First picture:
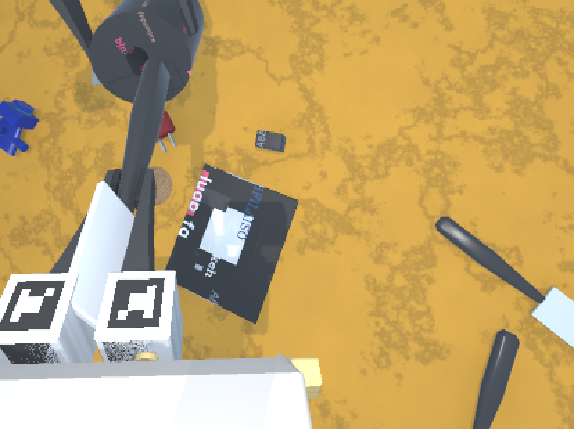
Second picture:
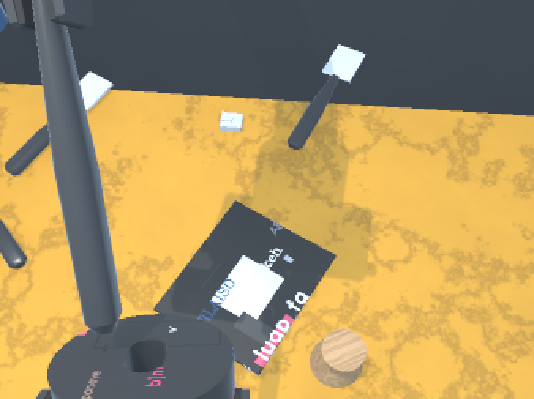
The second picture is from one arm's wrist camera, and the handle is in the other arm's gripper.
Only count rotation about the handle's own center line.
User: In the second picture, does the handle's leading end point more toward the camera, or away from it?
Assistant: away
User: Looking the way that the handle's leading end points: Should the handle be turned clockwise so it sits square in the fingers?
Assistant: yes
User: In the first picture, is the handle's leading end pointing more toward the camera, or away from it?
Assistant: away
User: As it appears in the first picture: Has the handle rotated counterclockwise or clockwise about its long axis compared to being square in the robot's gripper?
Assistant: counterclockwise
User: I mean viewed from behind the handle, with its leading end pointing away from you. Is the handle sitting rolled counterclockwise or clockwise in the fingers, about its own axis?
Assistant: counterclockwise
